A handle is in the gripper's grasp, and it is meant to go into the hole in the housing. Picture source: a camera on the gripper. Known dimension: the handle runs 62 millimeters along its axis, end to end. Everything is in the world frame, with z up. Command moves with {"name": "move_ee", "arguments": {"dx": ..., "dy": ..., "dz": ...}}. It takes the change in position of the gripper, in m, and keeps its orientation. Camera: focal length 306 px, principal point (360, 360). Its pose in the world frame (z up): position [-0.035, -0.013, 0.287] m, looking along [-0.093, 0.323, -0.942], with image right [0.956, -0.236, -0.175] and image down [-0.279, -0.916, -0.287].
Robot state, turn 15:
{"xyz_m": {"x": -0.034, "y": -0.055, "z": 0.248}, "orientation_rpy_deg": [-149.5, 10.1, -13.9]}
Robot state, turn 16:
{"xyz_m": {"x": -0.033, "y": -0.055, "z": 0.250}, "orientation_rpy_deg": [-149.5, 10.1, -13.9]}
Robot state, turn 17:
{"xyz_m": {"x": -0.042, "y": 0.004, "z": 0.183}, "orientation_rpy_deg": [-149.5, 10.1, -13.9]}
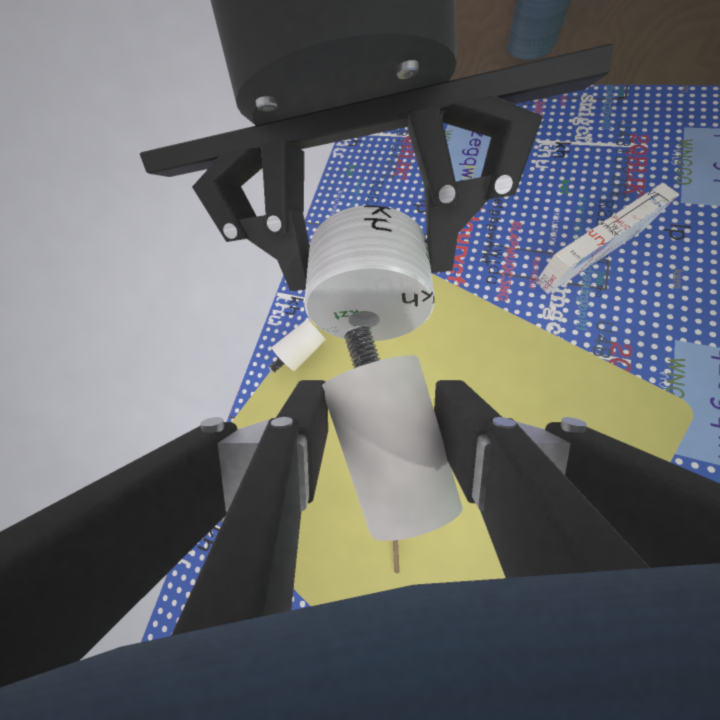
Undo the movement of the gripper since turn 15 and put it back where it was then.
{"name": "move_ee", "arguments": {"dx": 0.008, "dy": -0.059, "dz": 0.065}}
